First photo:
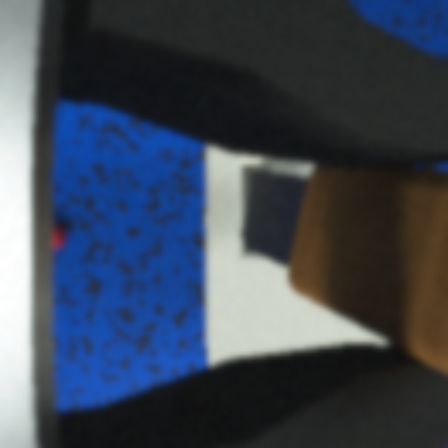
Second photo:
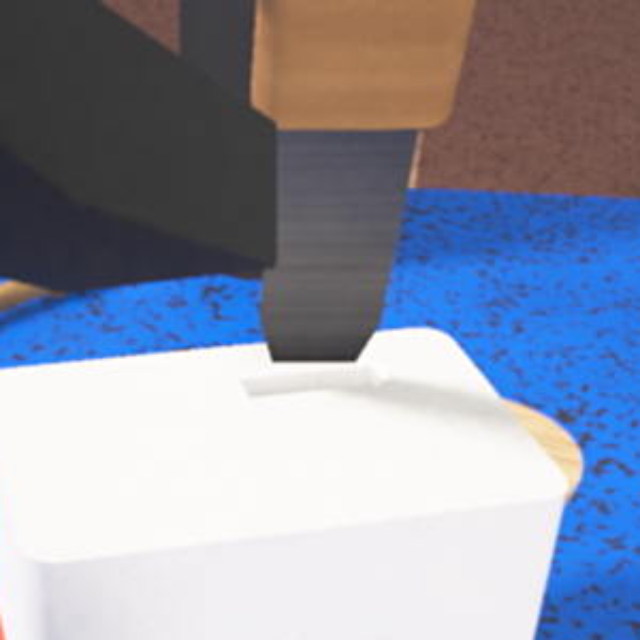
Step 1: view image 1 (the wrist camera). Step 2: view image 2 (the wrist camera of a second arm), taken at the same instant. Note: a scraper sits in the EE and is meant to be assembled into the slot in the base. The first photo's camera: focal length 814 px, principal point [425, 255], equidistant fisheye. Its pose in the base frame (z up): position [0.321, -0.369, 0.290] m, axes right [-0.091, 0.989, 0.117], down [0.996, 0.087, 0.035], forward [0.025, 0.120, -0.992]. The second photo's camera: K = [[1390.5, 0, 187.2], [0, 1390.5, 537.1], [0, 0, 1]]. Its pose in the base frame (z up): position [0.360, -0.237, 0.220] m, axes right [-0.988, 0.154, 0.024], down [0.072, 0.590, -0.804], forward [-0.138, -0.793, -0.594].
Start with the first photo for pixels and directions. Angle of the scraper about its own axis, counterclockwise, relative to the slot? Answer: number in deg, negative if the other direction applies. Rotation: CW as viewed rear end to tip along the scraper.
-13

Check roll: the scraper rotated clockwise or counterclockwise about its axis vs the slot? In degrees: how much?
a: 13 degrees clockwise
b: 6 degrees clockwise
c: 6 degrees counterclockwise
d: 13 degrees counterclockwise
a

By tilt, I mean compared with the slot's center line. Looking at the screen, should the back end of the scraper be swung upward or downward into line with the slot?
upward

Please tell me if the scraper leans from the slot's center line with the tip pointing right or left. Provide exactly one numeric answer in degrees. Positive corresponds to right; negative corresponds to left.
-21

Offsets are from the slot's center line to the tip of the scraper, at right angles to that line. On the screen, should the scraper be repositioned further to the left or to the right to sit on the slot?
It should be repositioned further to the right.

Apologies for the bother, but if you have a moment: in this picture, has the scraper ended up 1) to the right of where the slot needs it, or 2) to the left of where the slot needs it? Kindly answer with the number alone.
2

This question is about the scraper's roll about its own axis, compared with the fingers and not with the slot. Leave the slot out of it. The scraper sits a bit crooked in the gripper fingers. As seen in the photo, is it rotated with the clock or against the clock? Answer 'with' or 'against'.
with

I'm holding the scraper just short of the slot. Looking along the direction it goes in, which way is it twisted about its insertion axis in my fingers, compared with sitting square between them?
Clockwise

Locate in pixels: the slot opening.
[254, 208]

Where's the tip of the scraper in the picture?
[248, 207]

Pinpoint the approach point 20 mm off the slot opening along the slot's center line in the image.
[243, 205]

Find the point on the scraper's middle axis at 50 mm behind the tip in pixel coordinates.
[348, 236]

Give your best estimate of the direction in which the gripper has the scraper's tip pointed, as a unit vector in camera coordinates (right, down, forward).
[-0.47, -0.13, 0.87]

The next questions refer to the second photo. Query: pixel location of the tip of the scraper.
[313, 360]

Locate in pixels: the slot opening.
[314, 377]

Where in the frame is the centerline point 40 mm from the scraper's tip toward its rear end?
[349, 108]

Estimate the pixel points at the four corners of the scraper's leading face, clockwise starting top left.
[271, 356], [355, 356], [356, 363], [271, 364]

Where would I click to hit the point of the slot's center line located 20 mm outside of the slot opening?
[328, 227]

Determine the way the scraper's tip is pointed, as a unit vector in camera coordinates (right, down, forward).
[-0.01, 0.52, 0.85]

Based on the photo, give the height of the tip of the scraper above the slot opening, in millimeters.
2 mm

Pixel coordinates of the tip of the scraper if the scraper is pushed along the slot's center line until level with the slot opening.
[312, 373]

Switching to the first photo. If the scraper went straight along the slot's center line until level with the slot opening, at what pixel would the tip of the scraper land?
[249, 208]

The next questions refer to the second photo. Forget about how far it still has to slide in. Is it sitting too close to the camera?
No

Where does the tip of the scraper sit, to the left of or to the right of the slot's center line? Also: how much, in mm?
0 mm

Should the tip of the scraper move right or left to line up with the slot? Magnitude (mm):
0 mm
